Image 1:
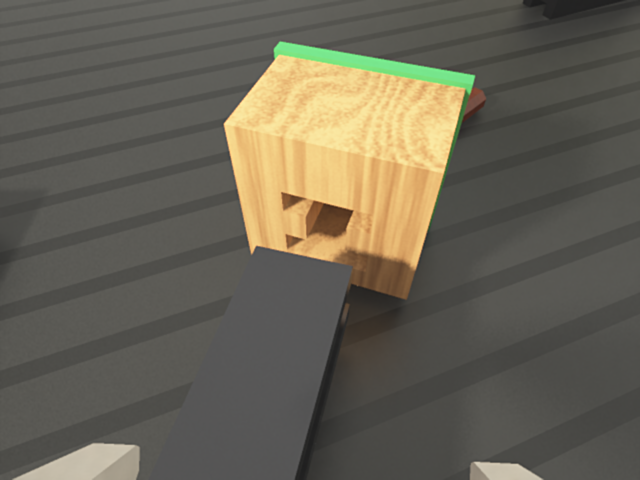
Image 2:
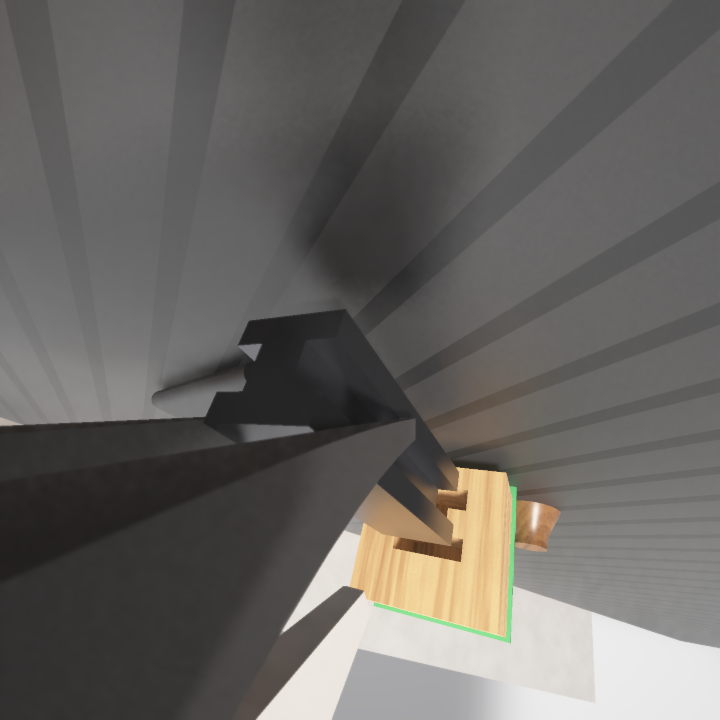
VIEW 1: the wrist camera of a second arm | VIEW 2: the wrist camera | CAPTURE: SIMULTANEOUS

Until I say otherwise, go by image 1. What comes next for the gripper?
Swing the gripped workpiece's rear end 4.2° to the left, pivoting on its tip. Shift the gripped workpiece 1.6 mm nearer to the camera. Then slide it straight in.
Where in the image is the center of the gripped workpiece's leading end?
[305, 283]
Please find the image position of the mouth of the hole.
[325, 234]
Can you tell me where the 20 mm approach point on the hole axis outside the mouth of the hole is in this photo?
[304, 281]
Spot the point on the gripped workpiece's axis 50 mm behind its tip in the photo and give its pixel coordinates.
[246, 452]
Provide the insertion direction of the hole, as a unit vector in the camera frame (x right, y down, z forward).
[0.34, -0.73, 0.59]
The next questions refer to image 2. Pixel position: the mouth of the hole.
[430, 519]
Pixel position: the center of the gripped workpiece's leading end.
[420, 503]
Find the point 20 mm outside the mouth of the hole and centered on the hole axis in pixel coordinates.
[419, 506]
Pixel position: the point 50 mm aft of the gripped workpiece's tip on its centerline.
[373, 458]
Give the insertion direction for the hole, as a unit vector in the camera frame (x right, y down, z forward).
[0.35, 0.54, 0.76]
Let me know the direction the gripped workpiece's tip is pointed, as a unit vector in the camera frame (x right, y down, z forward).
[0.42, 0.54, 0.73]
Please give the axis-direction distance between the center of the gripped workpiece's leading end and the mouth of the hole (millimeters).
19.4 mm
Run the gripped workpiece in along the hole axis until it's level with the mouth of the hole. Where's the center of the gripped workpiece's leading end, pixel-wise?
[431, 515]
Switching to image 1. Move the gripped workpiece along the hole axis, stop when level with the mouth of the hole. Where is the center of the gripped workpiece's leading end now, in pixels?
[325, 237]
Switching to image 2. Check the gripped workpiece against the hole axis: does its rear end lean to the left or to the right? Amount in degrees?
Left, 4.2°
